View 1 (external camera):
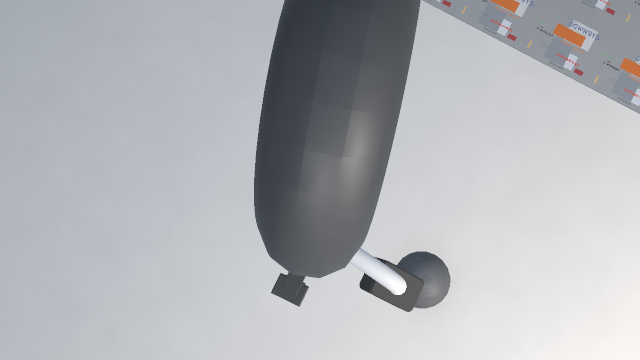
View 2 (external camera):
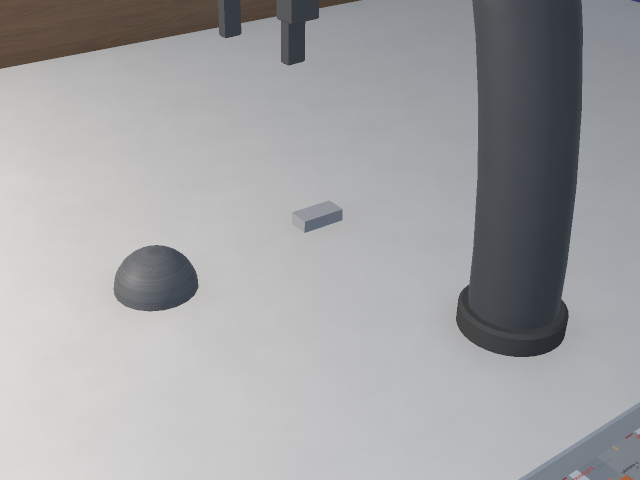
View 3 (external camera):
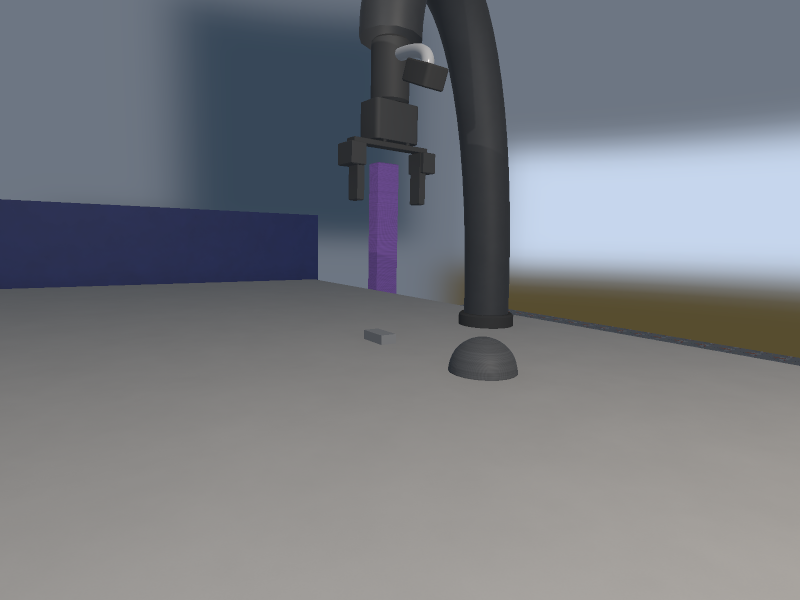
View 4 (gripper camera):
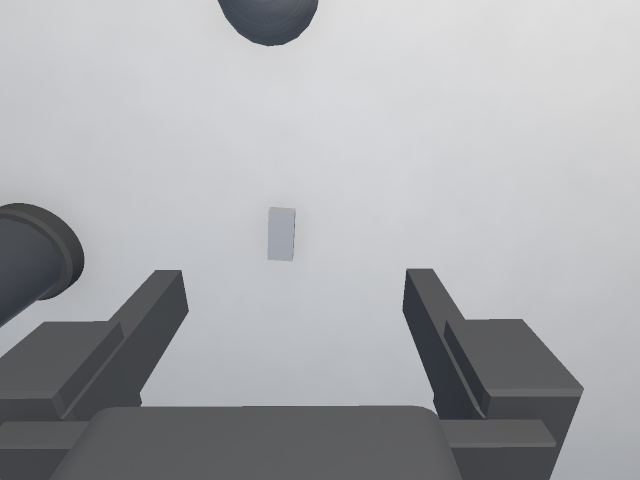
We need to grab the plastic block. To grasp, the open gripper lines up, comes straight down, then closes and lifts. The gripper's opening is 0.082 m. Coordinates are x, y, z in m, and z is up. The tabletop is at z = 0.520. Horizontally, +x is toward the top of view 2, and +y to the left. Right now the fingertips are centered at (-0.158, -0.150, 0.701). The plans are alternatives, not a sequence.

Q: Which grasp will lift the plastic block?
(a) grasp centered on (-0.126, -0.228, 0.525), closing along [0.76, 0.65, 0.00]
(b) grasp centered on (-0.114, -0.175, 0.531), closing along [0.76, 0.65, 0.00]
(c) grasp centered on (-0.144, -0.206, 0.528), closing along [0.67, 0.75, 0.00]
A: (c)
